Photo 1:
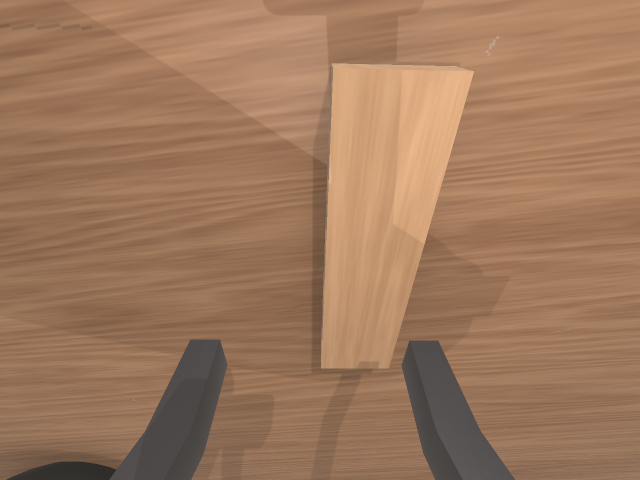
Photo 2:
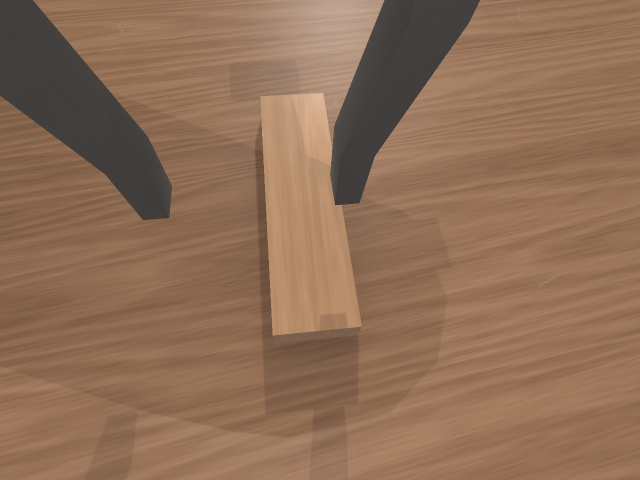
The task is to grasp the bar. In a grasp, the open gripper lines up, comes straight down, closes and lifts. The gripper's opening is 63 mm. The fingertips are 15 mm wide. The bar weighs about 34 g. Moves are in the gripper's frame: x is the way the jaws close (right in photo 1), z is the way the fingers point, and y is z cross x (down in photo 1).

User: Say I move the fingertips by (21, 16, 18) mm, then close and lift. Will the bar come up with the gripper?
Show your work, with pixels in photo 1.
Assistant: Open fingertips: (289, 337) and (436, 338)
Their height above the table: 18 mm
Way in: clear.
Between the pads: nothing. They close 6 mm short of it.
Answer: No.

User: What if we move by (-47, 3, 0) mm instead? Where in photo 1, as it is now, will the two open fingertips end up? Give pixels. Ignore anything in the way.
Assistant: (90, 356) and (271, 357)

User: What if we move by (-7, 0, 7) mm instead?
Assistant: (210, 336) and (382, 337)
